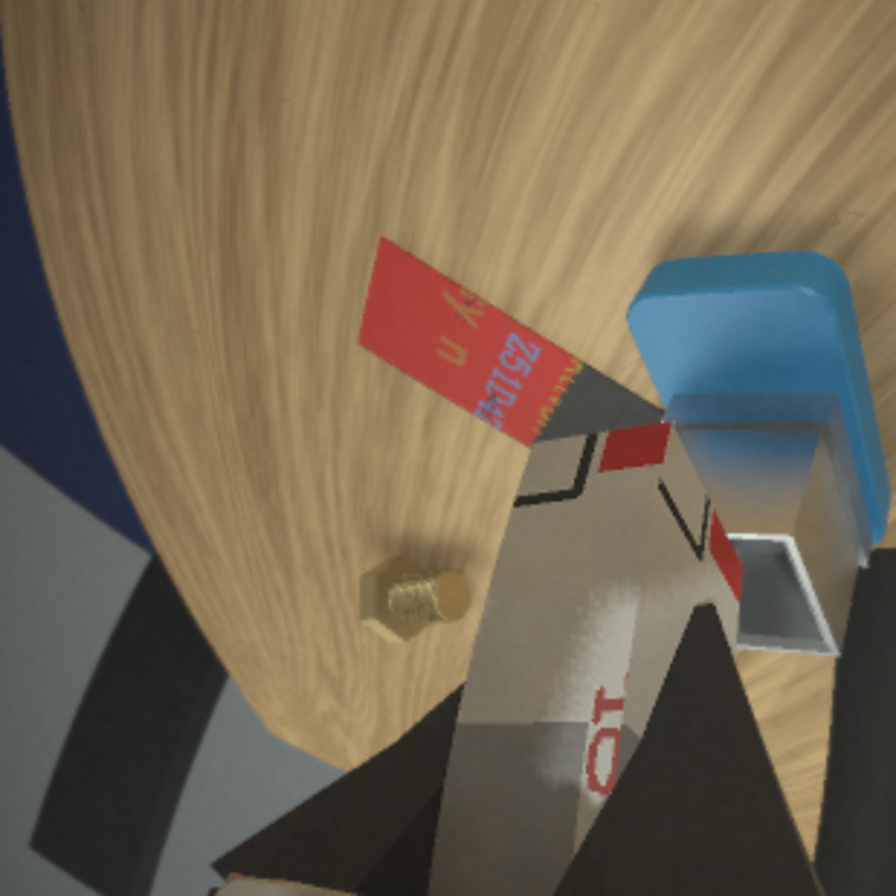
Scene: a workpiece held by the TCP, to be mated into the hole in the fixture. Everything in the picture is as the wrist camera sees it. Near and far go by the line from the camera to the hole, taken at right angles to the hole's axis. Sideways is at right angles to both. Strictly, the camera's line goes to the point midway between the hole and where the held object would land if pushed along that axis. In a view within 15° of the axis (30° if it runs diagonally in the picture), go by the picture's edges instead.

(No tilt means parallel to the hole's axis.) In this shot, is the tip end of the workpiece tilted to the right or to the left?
It's tilted to the left.

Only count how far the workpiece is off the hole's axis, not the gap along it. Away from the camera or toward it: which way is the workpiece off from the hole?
toward

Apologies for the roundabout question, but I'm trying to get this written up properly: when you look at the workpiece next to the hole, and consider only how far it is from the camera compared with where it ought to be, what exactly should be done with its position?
Move it farther from the camera

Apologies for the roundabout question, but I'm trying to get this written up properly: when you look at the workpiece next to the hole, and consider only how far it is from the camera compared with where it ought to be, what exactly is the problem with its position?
It's too close to the camera

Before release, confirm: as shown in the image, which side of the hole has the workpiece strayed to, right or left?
Left

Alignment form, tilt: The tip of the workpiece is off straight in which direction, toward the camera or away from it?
The tip is off straight by 4.5° away from the camera.

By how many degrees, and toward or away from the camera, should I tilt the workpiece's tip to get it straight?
4.5 degrees, toward the camera.

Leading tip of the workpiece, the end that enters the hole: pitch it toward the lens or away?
Toward the lens
